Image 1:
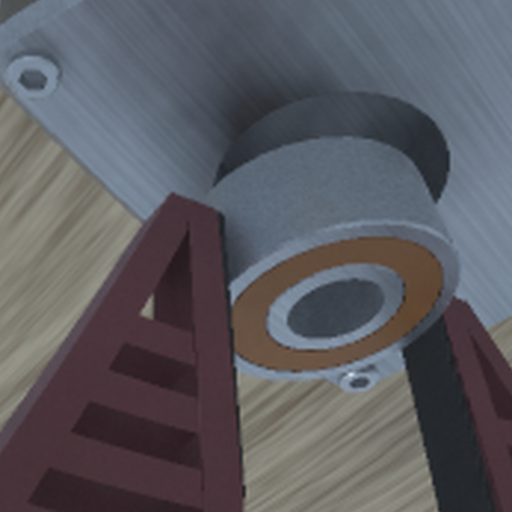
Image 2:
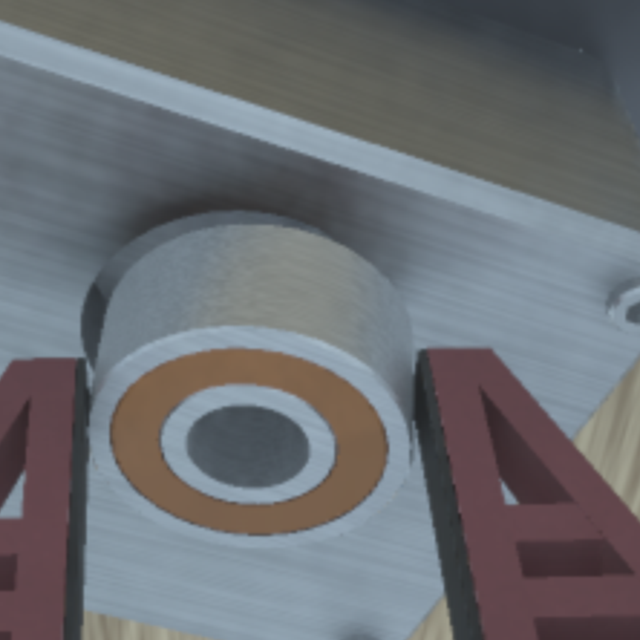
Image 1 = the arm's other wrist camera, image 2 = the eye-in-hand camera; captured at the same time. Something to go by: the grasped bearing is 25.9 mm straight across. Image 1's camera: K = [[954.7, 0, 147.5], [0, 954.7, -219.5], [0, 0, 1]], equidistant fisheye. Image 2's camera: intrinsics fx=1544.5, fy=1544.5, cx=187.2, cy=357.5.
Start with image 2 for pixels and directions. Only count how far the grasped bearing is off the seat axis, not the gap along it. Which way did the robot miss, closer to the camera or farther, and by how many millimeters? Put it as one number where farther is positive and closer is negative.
-3 mm
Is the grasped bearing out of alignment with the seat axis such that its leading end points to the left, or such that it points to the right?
right
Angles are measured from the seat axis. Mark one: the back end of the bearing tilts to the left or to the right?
left
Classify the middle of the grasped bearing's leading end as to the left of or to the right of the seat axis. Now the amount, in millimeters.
2 mm right
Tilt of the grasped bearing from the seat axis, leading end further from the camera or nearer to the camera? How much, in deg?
1° nearer
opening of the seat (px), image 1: [333, 184]
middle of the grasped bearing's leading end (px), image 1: [308, 225]
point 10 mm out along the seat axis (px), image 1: [347, 249]
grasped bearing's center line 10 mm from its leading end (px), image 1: [331, 296]
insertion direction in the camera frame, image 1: [0.01, -0.33, 0.95]
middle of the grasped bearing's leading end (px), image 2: [257, 342]
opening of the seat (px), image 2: [230, 329]
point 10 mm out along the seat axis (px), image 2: [235, 411]
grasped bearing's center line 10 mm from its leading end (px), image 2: [249, 430]
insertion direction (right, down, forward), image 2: [-0.02, -0.69, 0.73]
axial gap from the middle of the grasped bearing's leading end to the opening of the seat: 5 mm
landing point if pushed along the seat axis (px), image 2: [254, 304]
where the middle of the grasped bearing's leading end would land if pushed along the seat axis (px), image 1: [303, 194]
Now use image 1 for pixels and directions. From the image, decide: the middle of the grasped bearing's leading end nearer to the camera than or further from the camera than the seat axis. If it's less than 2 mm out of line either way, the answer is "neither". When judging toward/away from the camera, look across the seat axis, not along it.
neither
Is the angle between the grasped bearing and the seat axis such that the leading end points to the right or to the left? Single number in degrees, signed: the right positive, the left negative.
-6
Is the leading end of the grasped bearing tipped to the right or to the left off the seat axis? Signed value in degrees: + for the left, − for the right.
6
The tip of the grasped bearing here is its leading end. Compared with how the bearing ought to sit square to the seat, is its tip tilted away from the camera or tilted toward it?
Toward it
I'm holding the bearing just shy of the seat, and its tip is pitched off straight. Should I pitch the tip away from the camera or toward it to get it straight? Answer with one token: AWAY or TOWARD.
AWAY
